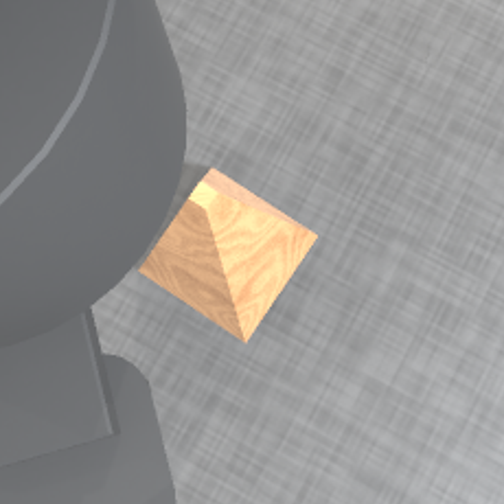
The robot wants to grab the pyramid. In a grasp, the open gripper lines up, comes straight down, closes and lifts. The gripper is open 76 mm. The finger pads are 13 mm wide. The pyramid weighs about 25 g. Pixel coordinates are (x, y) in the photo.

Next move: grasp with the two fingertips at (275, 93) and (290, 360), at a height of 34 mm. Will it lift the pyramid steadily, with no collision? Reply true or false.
false
